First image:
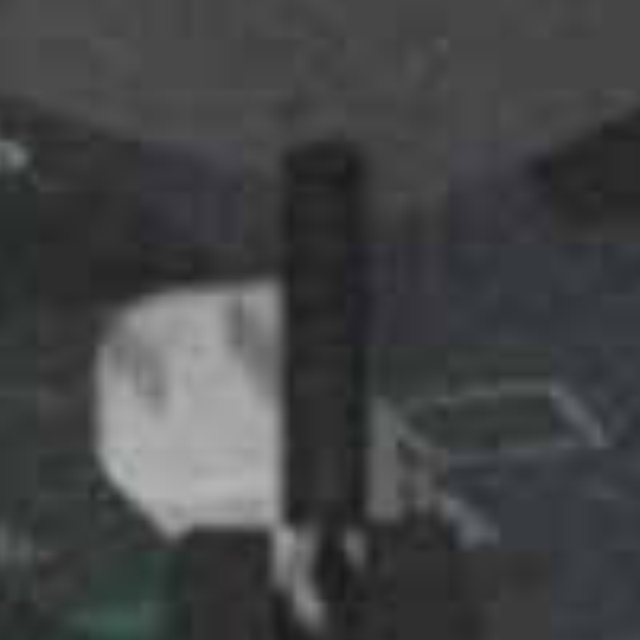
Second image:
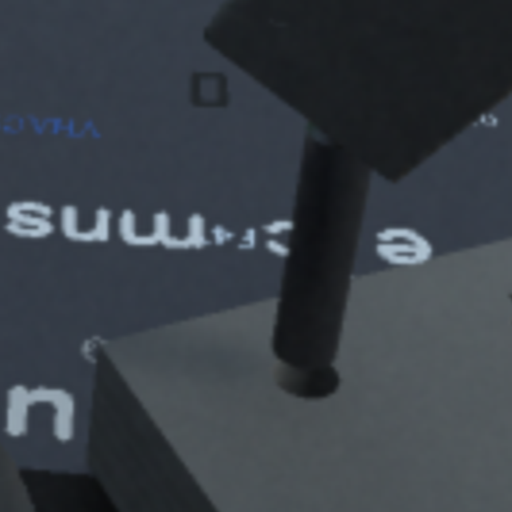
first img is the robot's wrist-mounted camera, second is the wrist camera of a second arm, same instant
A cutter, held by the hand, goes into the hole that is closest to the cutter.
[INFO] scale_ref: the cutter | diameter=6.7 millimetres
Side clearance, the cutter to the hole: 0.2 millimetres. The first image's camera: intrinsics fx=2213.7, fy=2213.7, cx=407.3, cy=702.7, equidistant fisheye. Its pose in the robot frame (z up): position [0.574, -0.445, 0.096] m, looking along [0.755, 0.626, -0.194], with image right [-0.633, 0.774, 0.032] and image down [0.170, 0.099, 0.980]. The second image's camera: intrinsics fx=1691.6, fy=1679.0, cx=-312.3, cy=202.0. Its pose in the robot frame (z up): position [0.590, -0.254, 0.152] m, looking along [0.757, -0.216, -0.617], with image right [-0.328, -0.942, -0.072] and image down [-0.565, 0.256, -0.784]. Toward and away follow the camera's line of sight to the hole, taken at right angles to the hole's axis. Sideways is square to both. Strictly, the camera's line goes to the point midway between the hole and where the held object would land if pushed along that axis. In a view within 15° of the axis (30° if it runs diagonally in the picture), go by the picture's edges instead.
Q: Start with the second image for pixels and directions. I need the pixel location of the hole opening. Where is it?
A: [305, 376]
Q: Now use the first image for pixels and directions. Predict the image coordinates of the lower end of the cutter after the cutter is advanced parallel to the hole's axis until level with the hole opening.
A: [323, 116]
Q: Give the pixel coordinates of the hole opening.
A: [322, 112]
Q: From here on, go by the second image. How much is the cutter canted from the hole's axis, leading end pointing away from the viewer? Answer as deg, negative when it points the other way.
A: -1
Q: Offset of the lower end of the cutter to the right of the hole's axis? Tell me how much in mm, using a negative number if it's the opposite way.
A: -0.7
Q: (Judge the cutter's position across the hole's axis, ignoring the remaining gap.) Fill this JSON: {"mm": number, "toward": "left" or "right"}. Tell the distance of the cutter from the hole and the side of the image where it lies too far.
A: {"mm": 0.7, "toward": "left"}
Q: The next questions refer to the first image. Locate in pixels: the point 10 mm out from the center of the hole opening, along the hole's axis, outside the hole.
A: [325, 230]
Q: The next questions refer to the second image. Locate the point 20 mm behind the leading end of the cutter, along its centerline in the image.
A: [329, 205]
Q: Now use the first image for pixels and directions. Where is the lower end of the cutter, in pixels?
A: [323, 152]
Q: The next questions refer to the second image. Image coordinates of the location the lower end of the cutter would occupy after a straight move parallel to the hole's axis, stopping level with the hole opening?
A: [298, 374]
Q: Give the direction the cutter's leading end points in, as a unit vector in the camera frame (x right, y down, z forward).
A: [0.08, 0.80, 0.59]
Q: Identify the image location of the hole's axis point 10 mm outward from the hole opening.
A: [320, 307]
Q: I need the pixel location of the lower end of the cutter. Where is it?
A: [303, 353]
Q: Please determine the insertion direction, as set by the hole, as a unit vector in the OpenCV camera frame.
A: [0.07, 0.78, 0.62]
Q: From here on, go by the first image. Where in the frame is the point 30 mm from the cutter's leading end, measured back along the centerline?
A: [325, 531]
